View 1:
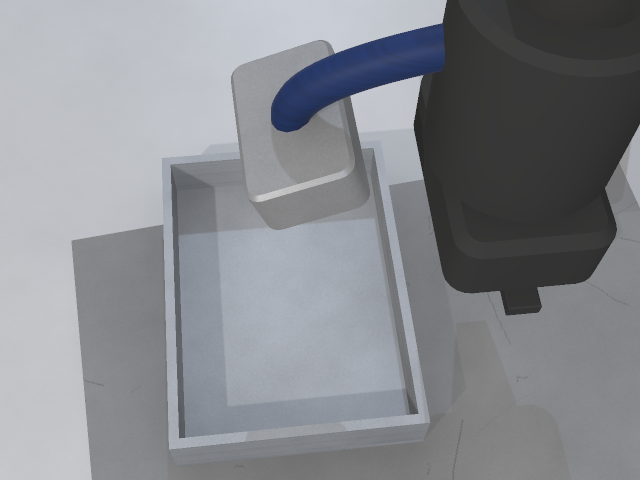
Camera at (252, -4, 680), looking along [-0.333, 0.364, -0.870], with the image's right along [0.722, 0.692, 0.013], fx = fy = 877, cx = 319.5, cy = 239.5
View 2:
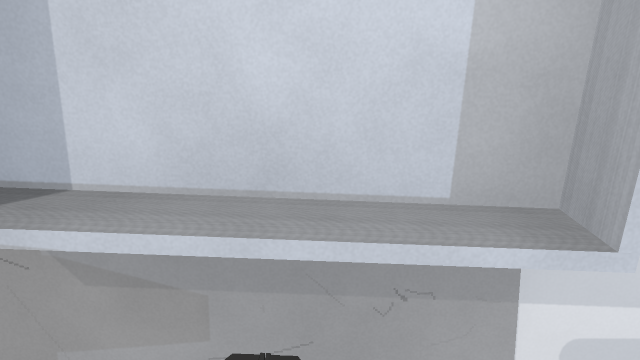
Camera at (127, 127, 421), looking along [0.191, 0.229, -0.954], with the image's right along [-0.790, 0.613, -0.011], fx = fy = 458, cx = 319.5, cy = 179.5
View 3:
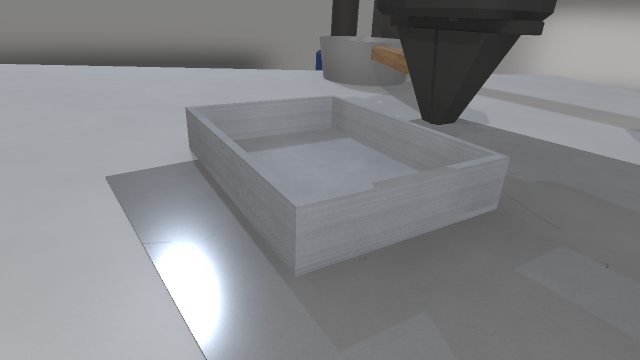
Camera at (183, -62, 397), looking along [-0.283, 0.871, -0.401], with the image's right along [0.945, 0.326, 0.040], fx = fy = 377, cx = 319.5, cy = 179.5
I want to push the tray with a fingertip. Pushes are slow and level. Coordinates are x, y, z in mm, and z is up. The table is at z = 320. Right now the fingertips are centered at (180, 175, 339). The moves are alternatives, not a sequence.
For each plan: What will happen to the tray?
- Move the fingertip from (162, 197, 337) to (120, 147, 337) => It slides, and turns counterclockwise by about 10° (seen from above).
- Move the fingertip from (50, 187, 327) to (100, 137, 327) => It slides along with almost no turn.
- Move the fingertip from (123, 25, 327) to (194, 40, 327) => It slides, and turns counterclockwise by about 25° (seen from above).
